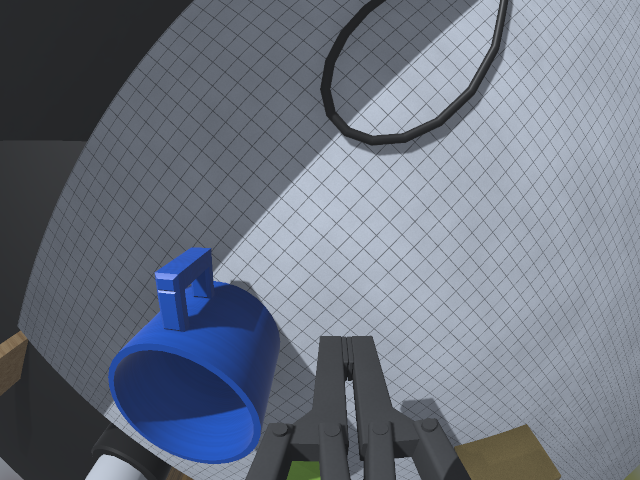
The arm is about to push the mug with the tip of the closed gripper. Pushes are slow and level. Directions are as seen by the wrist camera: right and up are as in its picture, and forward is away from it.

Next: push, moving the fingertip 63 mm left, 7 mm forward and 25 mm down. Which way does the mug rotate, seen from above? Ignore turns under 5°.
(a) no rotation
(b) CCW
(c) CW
a

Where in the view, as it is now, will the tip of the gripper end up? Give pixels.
(211, 384)

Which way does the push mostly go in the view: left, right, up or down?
left

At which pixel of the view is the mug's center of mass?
(205, 355)
